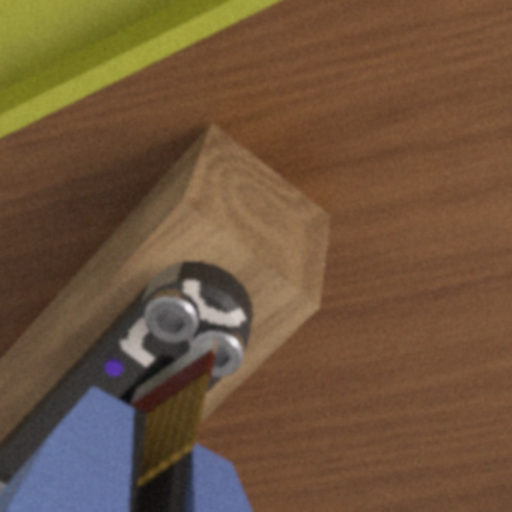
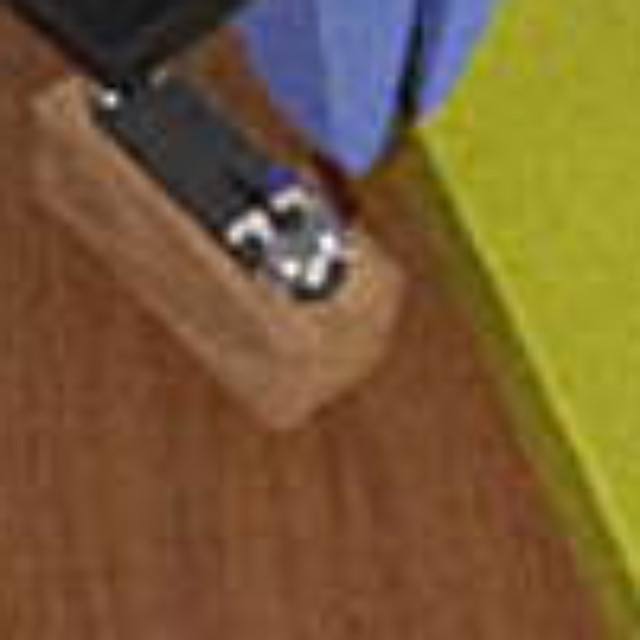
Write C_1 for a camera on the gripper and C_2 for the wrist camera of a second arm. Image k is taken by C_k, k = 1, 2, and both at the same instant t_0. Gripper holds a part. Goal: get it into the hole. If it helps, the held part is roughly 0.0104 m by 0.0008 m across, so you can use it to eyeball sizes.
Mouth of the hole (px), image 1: [141, 386]
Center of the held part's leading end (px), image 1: [177, 364]
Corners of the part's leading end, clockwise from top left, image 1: [136, 388], [214, 334], [218, 340], [141, 394]
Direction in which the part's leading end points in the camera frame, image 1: [0.07, -0.09, 0.99]
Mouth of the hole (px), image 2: [252, 193]
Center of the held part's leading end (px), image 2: [317, 208]
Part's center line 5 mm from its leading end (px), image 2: [331, 189]
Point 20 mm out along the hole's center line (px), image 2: [264, 95]
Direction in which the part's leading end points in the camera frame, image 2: [-0.25, 0.34, 0.91]
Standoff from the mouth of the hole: 7.2 mm
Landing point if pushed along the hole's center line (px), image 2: [311, 241]
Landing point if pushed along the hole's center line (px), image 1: [189, 325]

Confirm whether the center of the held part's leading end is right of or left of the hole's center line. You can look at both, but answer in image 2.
Right

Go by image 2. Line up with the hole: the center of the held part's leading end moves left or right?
Left

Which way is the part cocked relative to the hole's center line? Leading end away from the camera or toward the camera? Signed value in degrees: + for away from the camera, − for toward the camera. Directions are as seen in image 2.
+5

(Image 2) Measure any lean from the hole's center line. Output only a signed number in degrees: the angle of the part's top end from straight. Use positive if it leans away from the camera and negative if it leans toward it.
-5

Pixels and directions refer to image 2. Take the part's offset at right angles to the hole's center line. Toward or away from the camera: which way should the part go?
Away from the camera

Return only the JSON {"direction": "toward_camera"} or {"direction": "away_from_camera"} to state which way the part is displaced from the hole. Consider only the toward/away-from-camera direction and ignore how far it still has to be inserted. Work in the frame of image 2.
{"direction": "toward_camera"}

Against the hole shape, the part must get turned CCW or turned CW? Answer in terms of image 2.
CCW

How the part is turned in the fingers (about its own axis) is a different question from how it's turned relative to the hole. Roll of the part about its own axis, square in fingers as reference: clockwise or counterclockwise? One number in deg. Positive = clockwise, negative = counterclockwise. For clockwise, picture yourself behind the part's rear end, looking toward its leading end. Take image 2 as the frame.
+19
